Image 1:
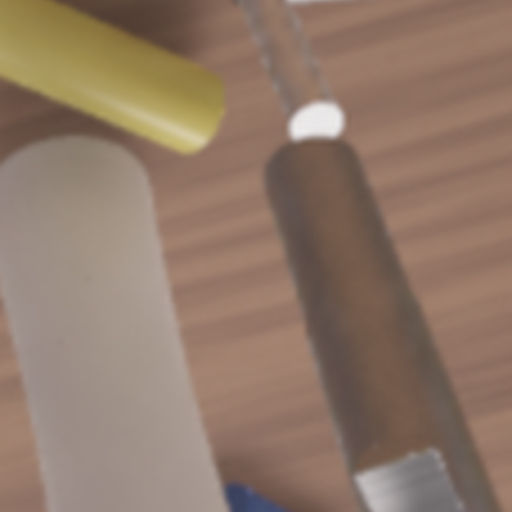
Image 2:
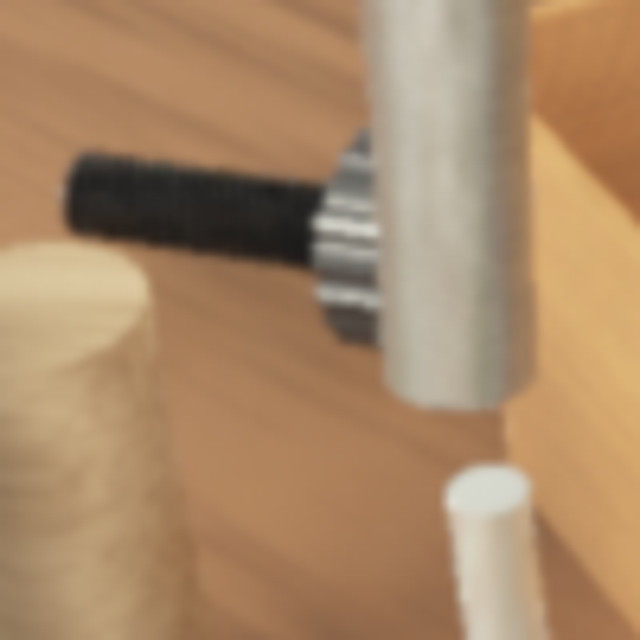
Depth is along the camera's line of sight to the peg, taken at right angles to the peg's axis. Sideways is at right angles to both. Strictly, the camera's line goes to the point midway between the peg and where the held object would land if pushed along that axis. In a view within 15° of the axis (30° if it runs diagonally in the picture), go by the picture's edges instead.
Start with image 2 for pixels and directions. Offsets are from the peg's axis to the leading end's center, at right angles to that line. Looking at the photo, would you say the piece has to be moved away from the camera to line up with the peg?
No

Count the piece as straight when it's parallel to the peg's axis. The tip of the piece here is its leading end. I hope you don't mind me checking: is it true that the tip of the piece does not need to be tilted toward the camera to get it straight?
Yes

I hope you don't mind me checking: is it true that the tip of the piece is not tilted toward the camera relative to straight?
No

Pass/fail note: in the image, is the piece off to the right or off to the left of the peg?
Off to the left

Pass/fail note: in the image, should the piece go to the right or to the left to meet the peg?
To the right

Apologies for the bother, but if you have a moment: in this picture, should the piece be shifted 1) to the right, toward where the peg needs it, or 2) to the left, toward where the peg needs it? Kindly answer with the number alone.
1

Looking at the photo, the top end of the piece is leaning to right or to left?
right

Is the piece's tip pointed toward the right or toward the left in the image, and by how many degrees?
Toward the left, 4.5°

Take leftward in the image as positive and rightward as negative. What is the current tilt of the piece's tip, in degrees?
4.5°
